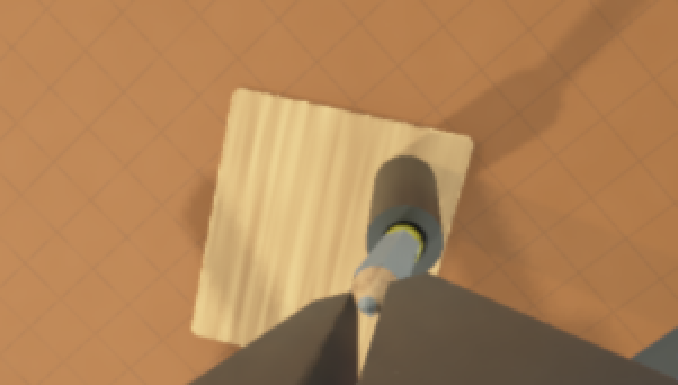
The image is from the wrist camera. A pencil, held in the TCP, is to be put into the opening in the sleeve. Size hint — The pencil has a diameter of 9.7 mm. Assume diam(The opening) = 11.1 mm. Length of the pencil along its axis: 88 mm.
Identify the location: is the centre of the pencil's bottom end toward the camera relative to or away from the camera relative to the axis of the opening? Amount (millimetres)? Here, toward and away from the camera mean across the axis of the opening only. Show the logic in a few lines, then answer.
Leading end at (402, 244), opening at (404, 242)
Gap along the axis ≈ 3.4 mm
Pushed straight in, it lands at (402, 240)
Its miss has a component of 1.9 px toward the camera
Scale that way ≈ 3.81 px/mm
Offset = 1.9 / 3.81 = 0.5 mm
=> toward, 0.5 mm

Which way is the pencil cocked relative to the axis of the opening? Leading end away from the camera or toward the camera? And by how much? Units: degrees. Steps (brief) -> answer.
Leading end at (402, 244)
50 mm back along its center line: (385, 274)
If it were straight, that would be at (401, 325)
The difference has a component of 48.7 px toward the camera
At about 4.82 px/mm, that's 48.7 / 4.82 = 10.1 mm
Its tail end leans asin(10.1 / 50) = 12° that way, so its leading end points away from the camera
=> away, 12 degrees

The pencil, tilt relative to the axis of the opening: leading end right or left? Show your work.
Leading end at (402, 244)
50 mm back along its center line: (385, 274)
If it were straight, that would be at (401, 325)
The difference has a component of 16.2 px left
At about 5.24 px/mm, that's 16.2 / 5.24 = 3.1 mm
Its tail end leans asin(3.1 / 50) = 4° that way, so its leading end points right
=> right

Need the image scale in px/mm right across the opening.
4.1

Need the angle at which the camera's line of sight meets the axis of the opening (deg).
18 degrees

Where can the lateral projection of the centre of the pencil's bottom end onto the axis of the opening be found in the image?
(404, 246)

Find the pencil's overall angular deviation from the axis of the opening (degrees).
12 degrees
